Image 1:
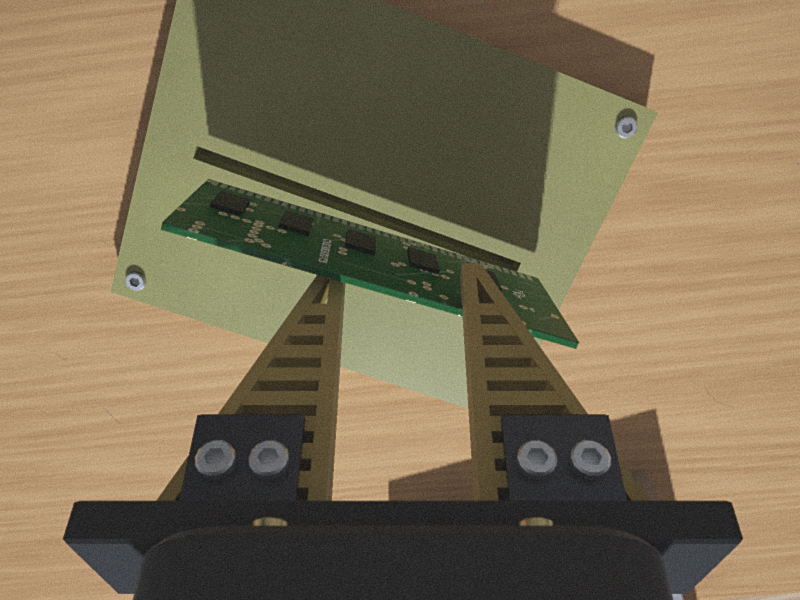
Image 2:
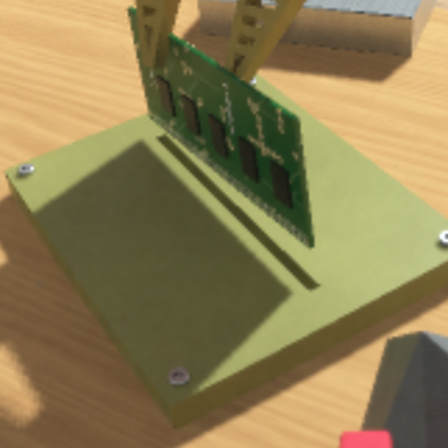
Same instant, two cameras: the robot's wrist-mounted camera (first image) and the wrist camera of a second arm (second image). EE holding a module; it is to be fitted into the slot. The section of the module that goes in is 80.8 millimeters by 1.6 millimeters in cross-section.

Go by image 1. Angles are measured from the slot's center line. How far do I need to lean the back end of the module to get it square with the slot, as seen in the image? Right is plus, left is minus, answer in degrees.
-2°
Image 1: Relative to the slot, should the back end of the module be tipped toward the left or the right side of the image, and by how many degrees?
Toward the left side, 2 degrees
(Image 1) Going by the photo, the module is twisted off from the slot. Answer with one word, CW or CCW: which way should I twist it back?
CW
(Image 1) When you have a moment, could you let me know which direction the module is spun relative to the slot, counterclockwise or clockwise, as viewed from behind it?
Counterclockwise
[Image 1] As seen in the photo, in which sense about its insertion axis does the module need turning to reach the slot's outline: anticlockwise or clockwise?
clockwise
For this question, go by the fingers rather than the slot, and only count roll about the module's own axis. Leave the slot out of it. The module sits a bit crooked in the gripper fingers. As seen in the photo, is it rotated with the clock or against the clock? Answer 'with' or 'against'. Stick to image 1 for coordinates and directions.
with
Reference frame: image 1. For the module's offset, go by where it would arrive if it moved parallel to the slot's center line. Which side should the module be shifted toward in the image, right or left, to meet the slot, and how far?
Left, 4.5 mm
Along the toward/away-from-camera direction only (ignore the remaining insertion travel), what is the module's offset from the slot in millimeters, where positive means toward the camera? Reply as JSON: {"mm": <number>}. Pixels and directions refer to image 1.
{"mm": -2.7}
